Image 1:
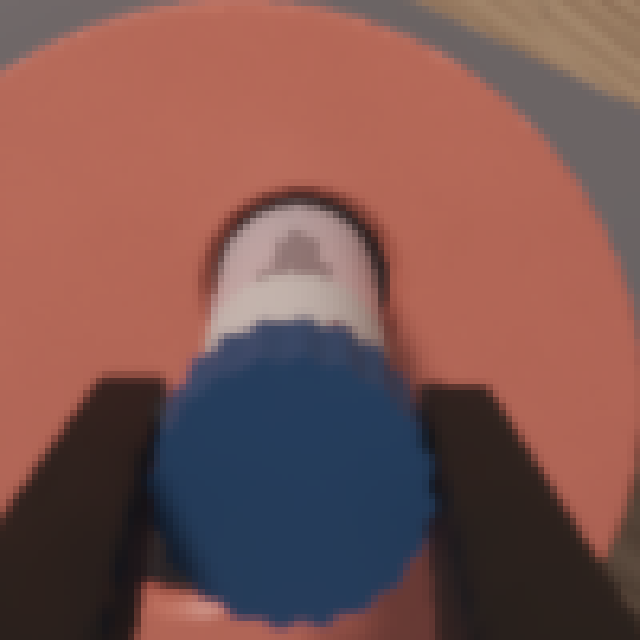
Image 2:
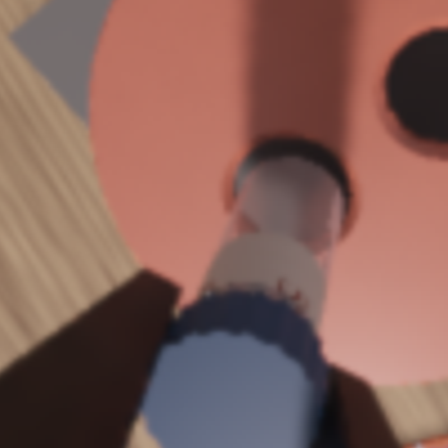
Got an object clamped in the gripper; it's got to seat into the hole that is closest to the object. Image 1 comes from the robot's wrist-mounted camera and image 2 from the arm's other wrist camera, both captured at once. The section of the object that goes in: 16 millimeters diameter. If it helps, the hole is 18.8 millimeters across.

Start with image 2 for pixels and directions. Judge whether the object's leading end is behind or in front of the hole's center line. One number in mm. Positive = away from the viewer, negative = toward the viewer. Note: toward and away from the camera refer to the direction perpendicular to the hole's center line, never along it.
1.0
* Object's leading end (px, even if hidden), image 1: (297, 278)
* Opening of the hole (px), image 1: (302, 286)
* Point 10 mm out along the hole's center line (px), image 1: (301, 315)
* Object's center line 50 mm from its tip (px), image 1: (292, 477)
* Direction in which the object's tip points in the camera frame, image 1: [0.01, -0.13, 0.99]
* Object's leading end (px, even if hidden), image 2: (291, 202)
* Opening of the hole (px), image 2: (291, 196)
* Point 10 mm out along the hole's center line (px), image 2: (282, 225)
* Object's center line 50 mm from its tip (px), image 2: (233, 394)
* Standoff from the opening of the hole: 0.2 mm
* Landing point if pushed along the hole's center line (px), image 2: (291, 202)
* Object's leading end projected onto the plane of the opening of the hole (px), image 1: (297, 278)

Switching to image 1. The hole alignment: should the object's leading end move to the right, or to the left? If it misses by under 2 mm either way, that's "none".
none
